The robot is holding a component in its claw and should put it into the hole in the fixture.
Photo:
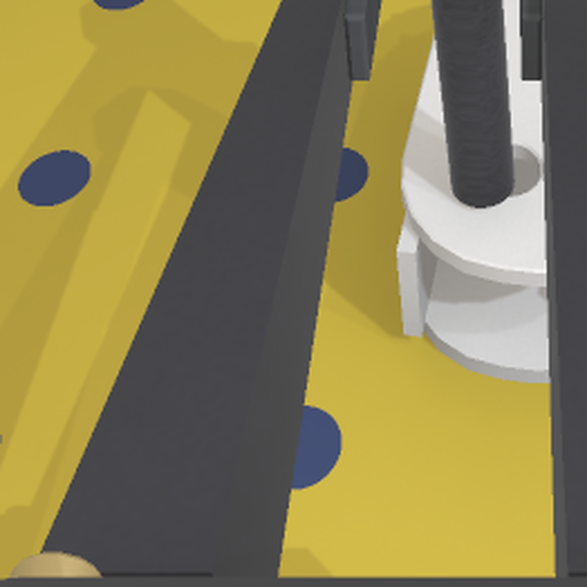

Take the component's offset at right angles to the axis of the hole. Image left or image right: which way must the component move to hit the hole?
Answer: Image right
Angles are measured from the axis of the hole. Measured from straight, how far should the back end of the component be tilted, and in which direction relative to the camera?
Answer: 2°, toward the camera
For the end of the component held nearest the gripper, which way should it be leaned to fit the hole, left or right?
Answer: right
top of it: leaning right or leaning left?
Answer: left
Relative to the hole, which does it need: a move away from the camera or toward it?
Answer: away
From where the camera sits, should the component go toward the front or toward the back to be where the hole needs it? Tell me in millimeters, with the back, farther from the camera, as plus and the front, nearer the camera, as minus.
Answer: +3.9 mm
